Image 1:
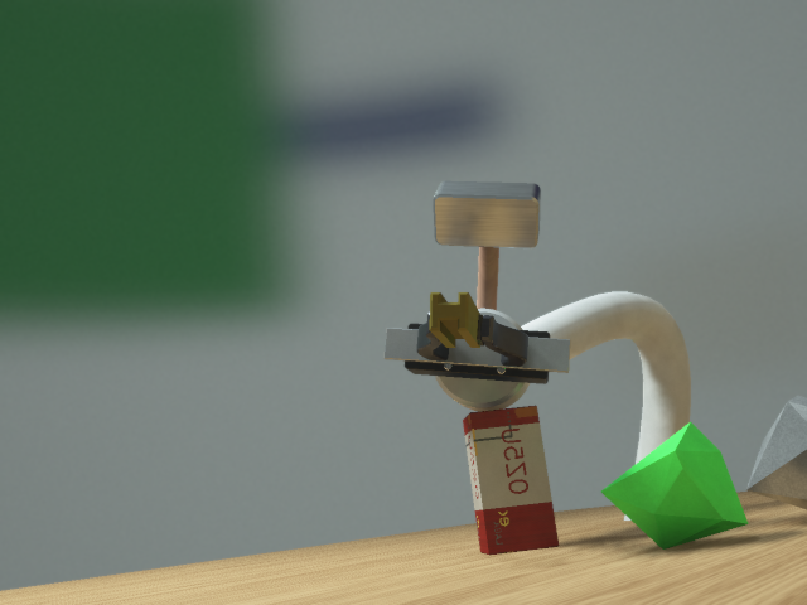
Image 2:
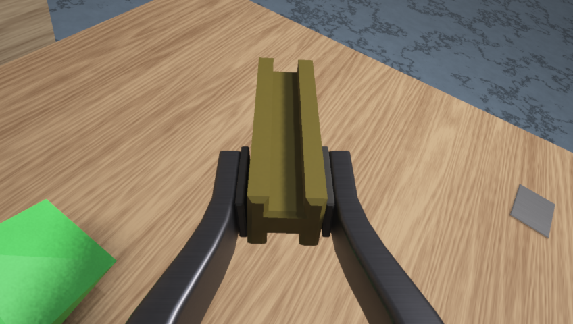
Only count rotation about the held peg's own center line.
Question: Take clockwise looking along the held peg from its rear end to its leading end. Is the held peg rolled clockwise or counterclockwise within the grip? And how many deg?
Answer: Clockwise, 3.6 degrees
